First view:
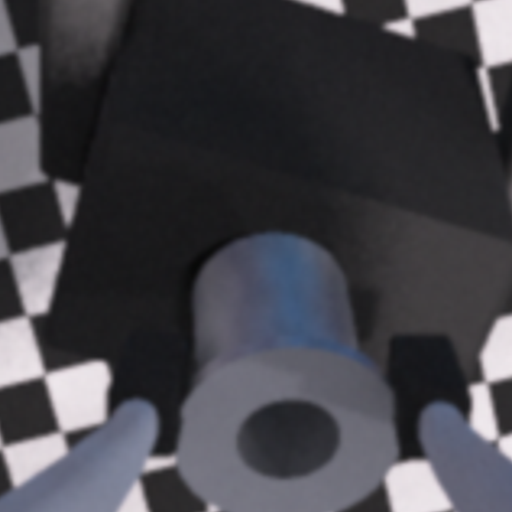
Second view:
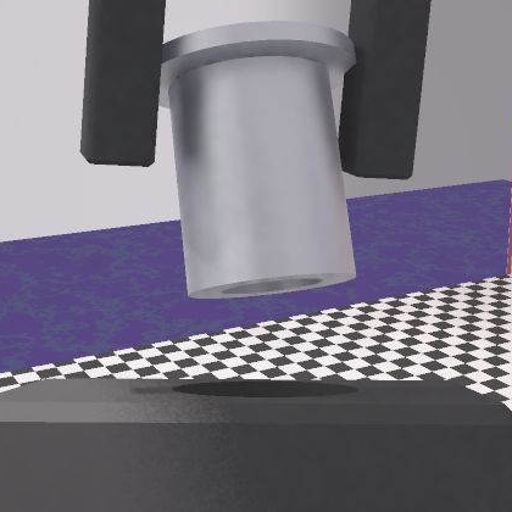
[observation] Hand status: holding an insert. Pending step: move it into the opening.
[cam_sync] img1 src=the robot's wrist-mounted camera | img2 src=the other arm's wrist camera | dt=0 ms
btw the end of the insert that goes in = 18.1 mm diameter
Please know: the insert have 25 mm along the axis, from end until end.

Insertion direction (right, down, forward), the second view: [0.00, 0.99, -0.13]
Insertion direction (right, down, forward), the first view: [0.01, -0.56, 0.83]
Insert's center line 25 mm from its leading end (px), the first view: (288, 438)
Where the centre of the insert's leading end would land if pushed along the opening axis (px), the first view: (271, 252)
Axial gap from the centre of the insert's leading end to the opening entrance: 11.4 mm
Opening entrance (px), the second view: (265, 388)
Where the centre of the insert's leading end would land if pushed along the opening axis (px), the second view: (271, 395)
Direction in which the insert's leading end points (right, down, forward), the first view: [-0.08, -0.65, 0.76]
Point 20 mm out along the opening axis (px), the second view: (266, 214)
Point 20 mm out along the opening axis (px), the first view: (253, 396)
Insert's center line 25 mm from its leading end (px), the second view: (246, 65)

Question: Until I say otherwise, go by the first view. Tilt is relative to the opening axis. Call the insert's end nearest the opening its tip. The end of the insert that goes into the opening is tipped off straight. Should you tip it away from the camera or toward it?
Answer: away

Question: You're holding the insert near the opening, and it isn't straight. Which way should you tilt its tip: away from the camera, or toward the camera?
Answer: away
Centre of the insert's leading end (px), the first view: (269, 298)

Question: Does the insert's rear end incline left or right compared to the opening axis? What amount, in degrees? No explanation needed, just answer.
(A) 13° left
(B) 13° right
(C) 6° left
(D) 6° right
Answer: D

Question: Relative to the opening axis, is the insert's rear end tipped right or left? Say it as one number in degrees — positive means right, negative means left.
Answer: 6
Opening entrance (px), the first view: (257, 309)
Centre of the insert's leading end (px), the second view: (272, 286)

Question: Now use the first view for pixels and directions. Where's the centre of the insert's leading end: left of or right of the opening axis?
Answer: Right

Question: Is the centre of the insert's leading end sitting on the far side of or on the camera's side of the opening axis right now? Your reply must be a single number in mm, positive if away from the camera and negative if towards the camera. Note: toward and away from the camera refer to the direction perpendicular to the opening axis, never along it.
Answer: -8.1

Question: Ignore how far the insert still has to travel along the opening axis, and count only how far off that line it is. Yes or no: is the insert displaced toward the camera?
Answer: Yes

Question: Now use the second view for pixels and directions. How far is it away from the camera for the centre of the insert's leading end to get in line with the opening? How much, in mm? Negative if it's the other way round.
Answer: 8.2

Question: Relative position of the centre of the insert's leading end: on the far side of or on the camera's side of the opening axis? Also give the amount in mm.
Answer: Camera's side, 8.2 mm

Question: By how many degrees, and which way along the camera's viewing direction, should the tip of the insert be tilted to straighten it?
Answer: 4° away from the camera

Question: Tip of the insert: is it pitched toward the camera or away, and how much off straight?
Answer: Toward, 4°
